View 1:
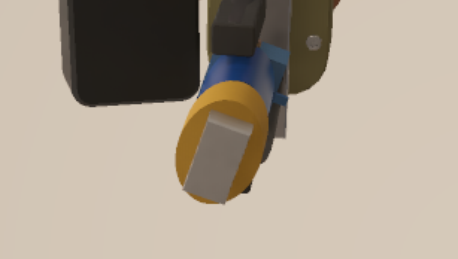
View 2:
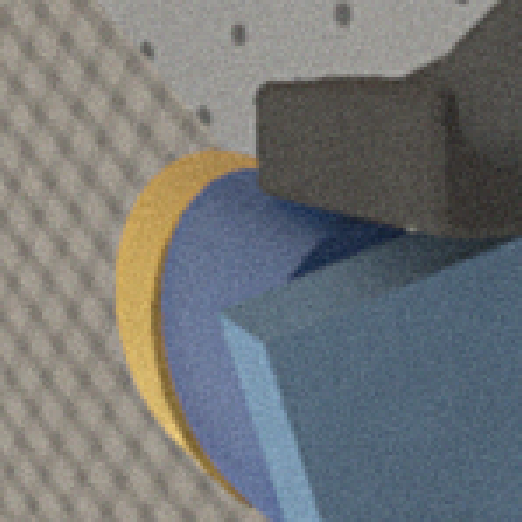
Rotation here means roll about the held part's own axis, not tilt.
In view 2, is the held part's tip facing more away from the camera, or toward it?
Away
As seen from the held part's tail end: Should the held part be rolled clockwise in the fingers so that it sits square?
Yes
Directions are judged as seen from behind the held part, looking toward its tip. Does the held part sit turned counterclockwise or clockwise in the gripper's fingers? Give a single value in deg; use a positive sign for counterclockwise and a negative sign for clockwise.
17
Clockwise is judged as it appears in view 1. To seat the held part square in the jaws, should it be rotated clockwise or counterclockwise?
Counterclockwise
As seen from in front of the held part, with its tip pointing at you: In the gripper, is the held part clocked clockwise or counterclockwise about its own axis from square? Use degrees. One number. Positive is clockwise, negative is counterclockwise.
17
